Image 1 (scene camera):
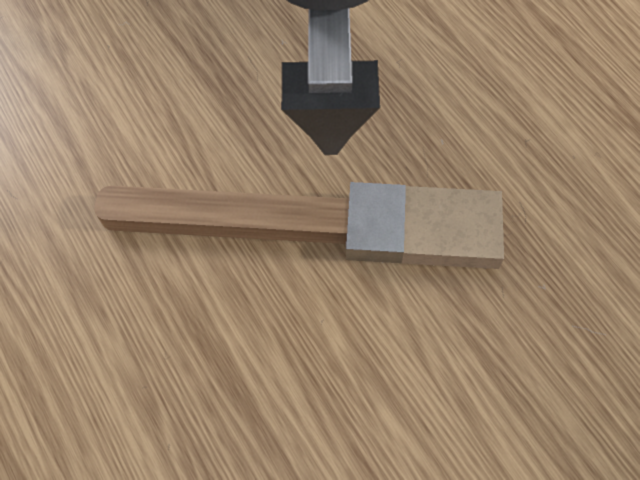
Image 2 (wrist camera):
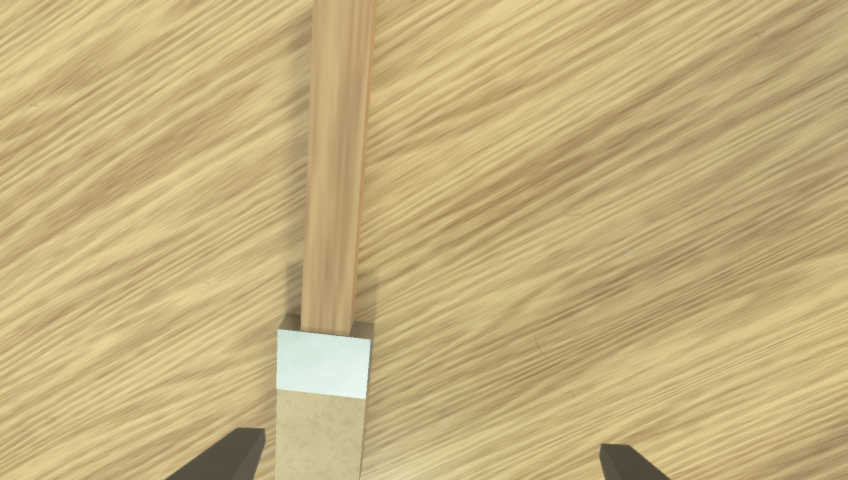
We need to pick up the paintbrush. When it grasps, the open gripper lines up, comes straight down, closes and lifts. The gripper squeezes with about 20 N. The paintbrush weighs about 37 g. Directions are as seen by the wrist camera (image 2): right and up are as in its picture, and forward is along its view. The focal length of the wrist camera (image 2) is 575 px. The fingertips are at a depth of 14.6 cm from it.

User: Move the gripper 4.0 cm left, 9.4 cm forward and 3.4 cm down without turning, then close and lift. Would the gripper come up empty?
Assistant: No

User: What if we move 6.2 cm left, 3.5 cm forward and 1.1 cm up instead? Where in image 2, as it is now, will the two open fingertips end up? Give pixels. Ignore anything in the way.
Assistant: (101, 362) and (368, 373)

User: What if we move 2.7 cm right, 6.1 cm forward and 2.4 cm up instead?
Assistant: (386, 309) and (623, 319)

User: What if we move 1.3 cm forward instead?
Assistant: (278, 418) and (585, 431)

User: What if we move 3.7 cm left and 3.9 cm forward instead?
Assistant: (184, 394) and (448, 405)

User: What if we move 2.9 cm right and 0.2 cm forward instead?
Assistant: (378, 431) and (710, 446)

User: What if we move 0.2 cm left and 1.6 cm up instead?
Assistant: (256, 371) and (590, 385)

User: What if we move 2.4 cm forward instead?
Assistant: (287, 407) and (575, 419)
